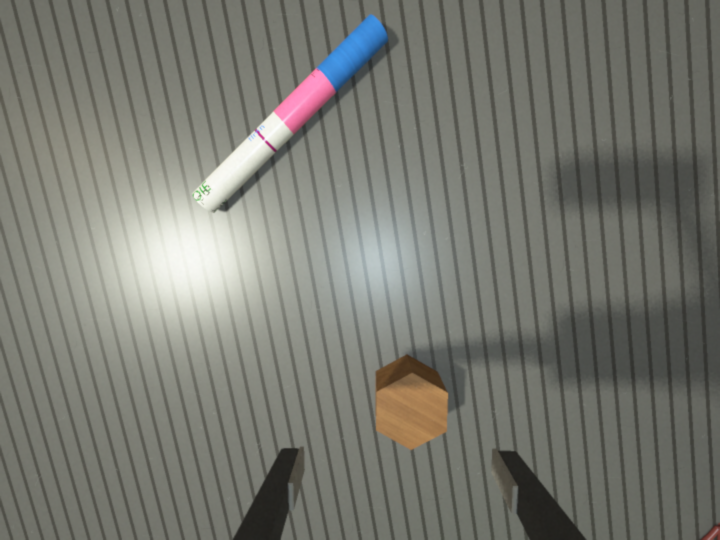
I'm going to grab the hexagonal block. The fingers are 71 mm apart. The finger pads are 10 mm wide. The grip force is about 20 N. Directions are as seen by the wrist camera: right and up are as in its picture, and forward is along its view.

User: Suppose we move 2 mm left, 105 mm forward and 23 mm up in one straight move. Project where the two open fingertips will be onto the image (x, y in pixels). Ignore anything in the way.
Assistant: [325, 341] and [429, 342]

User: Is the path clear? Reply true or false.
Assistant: false

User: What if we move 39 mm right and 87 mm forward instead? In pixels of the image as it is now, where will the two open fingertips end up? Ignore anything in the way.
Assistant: [388, 384] and [501, 384]

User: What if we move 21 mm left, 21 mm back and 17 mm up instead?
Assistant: [230, 439] and [450, 442]

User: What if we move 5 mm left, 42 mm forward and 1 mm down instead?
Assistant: [308, 415] and [450, 417]

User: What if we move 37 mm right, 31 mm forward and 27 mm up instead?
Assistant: [393, 364] and [545, 365]

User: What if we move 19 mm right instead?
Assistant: [354, 457] and [542, 460]

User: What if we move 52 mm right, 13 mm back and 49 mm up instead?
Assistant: [447, 337] and [656, 337]
